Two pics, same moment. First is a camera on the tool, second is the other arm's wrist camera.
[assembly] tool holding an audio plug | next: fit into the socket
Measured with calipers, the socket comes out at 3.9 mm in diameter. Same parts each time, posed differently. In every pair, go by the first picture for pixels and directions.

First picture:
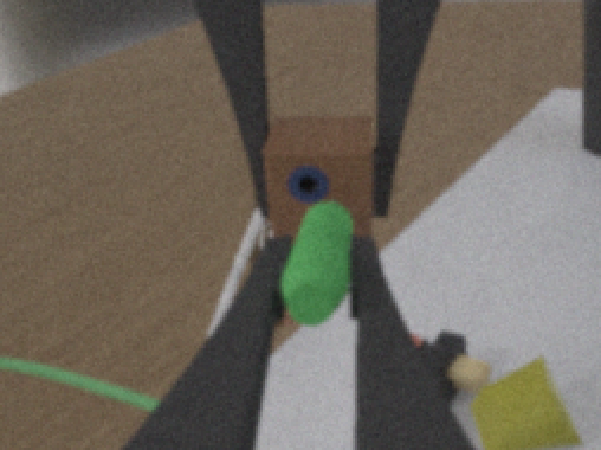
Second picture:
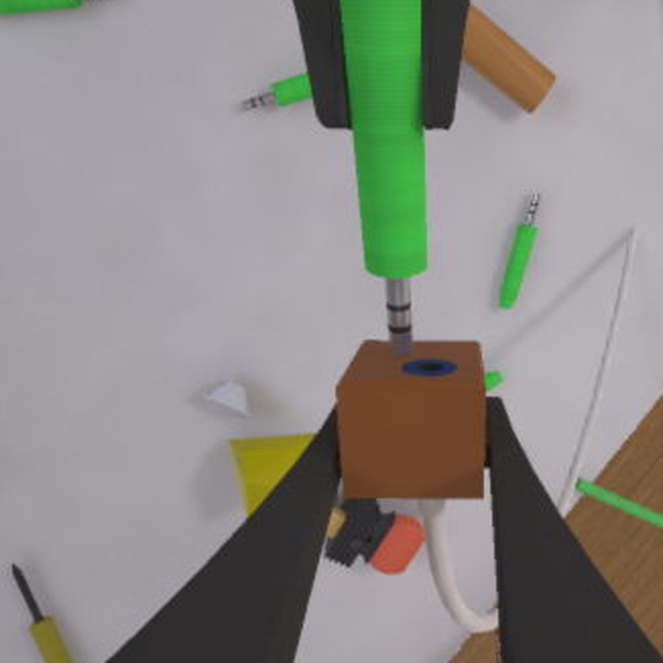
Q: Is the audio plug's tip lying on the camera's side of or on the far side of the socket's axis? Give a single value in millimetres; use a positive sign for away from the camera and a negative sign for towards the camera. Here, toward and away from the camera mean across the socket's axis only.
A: +3.9

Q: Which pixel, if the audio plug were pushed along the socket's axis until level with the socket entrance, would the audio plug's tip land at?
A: [332, 205]

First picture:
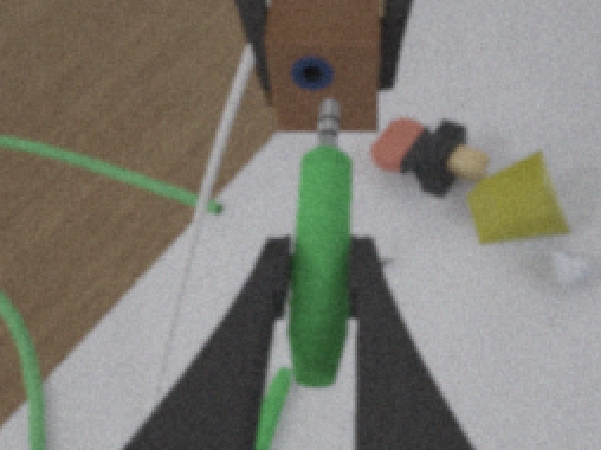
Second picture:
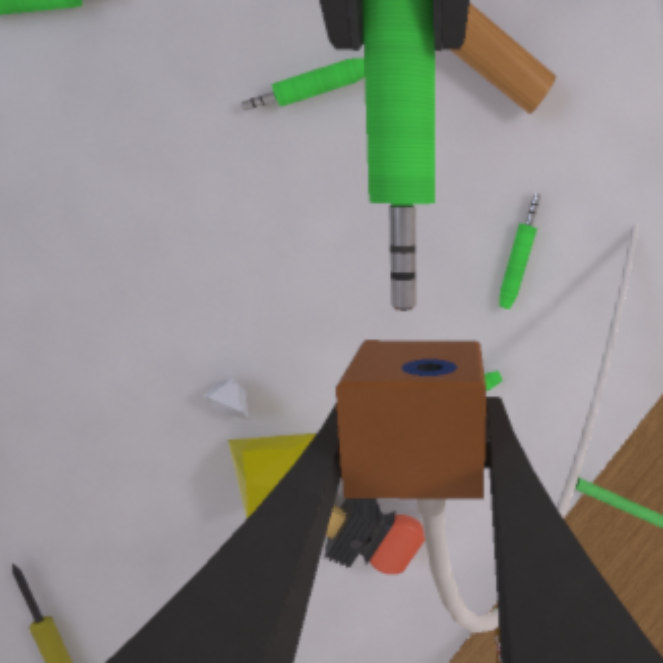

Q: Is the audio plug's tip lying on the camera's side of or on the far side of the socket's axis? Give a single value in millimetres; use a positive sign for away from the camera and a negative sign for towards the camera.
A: -0.6

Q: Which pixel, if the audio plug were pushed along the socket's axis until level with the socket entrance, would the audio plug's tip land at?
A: [331, 72]
